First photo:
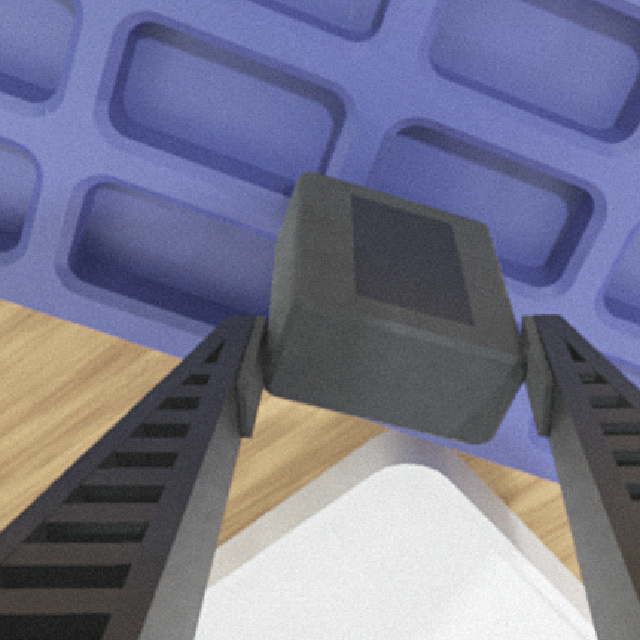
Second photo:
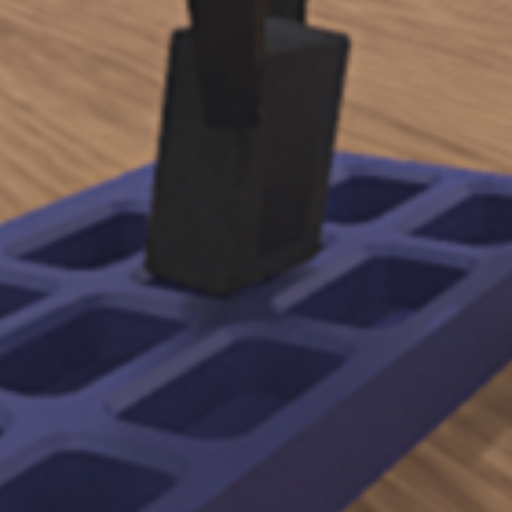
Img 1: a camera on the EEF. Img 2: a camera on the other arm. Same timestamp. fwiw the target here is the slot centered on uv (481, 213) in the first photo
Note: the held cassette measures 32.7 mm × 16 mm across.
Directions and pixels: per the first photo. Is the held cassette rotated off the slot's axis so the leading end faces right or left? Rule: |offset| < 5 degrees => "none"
none
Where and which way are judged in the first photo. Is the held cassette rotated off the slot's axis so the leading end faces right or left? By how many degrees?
2.5 degrees left
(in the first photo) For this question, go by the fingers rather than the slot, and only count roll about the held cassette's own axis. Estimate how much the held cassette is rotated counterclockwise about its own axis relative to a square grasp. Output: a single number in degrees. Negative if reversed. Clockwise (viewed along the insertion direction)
-20.2
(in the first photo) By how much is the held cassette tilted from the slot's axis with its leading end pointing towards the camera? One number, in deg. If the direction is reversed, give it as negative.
8.7
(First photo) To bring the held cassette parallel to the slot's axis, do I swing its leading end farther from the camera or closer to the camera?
farther
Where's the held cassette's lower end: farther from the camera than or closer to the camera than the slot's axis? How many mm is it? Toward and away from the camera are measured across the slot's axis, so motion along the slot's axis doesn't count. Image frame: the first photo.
0.8 mm farther
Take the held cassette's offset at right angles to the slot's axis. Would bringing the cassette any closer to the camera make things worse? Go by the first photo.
No
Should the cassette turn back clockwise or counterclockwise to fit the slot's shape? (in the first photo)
clockwise
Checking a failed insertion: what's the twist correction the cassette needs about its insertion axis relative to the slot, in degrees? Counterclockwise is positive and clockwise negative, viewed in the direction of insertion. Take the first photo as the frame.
-1.5°
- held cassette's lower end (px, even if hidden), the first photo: [383, 236]
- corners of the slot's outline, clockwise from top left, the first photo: [401, 120], [605, 199], [554, 298], [359, 227]
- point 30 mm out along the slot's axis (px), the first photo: [499, 286]
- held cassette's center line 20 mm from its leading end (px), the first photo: [389, 304]
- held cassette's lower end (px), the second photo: [233, 265]
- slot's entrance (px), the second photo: [237, 256]
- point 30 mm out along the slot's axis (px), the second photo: [232, 86]
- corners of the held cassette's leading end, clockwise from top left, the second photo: [144, 272], [243, 237], [315, 258], [221, 297]
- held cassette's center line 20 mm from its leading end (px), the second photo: [249, 146]
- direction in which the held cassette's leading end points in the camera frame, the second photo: [-0.14, 0.93, 0.33]
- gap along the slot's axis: 4.1 mm
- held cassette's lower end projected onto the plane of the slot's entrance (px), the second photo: [234, 289]
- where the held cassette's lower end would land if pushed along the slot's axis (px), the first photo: [383, 227]
